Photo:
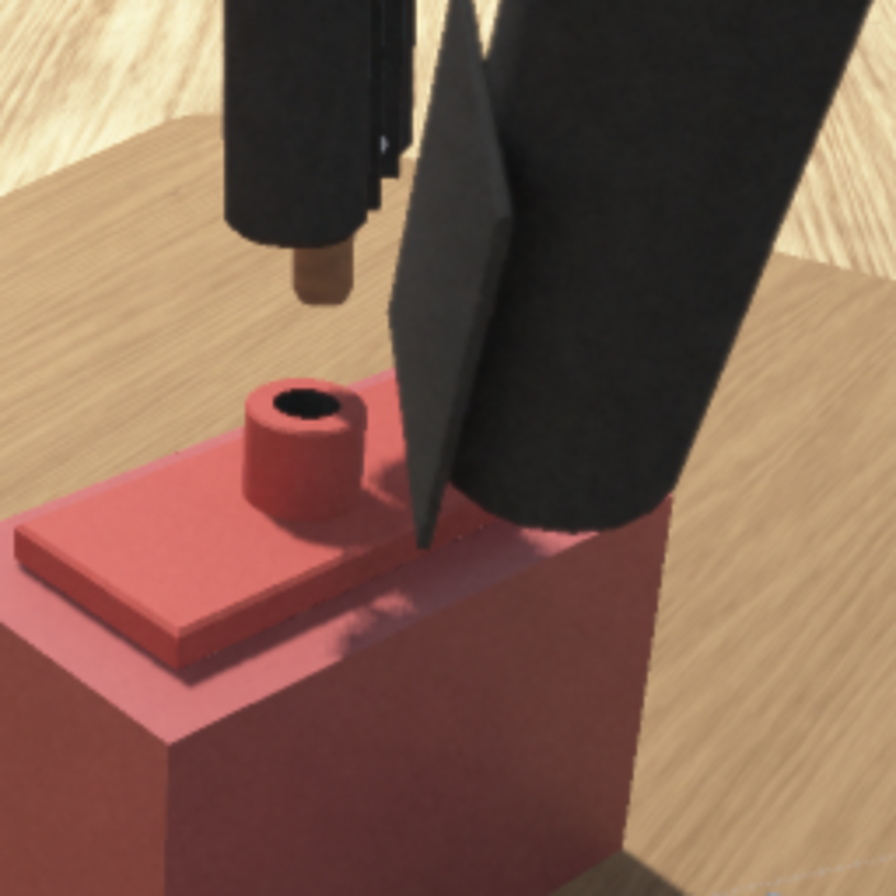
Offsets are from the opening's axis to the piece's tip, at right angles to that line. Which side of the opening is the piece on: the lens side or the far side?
the far side
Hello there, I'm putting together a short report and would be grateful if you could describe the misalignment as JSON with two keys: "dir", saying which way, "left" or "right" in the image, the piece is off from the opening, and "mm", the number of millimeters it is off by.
{"dir": "right", "mm": 1.1}
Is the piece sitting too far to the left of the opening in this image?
No
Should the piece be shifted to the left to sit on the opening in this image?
Yes
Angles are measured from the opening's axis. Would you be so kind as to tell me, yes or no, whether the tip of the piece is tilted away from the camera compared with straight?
No
